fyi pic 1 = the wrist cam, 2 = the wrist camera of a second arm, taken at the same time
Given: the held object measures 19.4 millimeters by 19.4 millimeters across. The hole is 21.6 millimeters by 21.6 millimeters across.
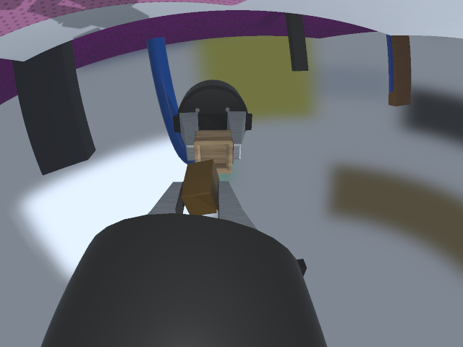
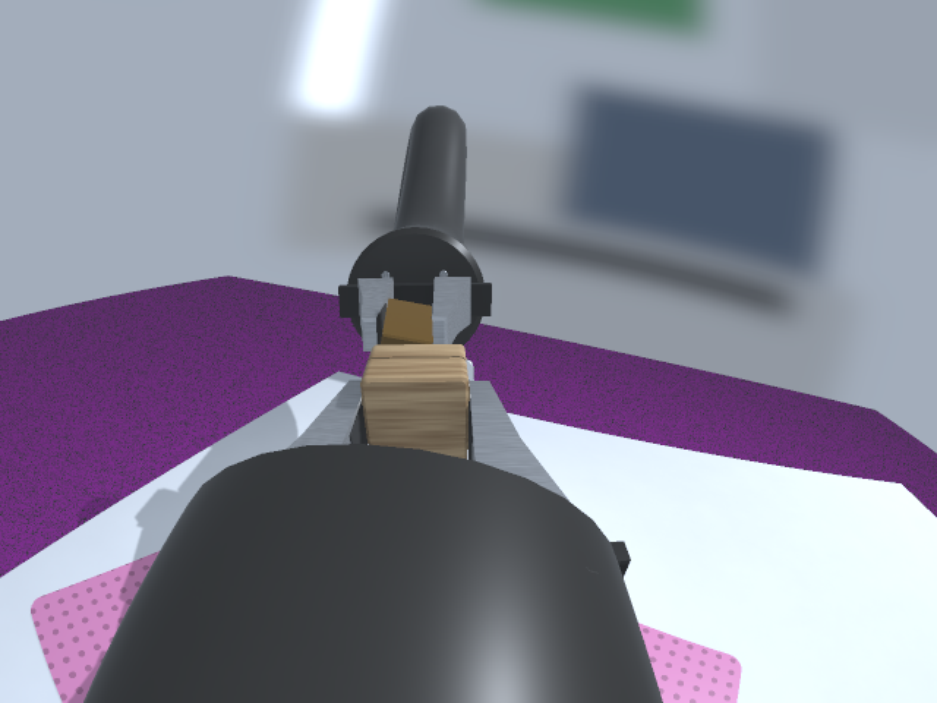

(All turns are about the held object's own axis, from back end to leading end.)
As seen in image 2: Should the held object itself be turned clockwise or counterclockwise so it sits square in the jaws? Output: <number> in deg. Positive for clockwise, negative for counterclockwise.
-13.1
